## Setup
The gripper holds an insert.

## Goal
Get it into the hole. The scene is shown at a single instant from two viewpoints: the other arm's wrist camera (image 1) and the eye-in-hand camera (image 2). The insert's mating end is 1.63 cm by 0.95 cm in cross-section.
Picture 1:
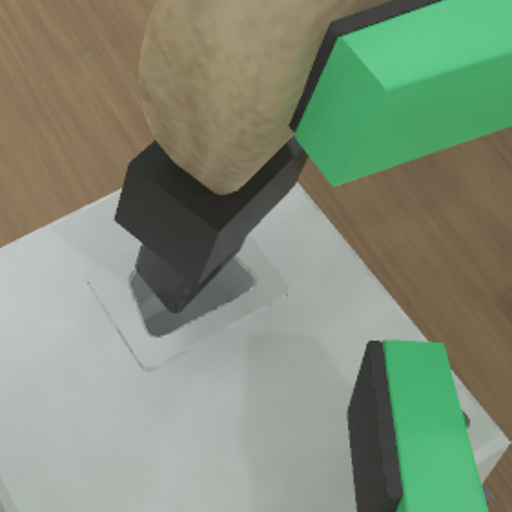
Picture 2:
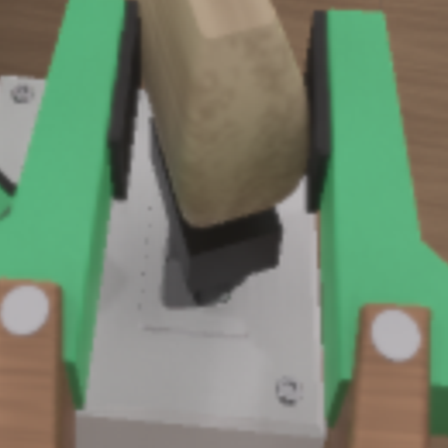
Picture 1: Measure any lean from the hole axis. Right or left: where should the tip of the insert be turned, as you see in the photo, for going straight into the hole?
right

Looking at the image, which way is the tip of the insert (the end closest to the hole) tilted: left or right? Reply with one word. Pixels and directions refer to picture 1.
left

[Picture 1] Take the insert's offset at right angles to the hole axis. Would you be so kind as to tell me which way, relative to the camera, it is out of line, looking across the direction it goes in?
Away from the camera

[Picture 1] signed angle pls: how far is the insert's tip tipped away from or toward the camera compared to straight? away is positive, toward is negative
-2°

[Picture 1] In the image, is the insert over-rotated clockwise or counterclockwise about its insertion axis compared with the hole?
counterclockwise

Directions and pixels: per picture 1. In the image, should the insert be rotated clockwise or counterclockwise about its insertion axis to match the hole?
clockwise

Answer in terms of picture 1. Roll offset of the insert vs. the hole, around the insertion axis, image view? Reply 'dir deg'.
ccw 20
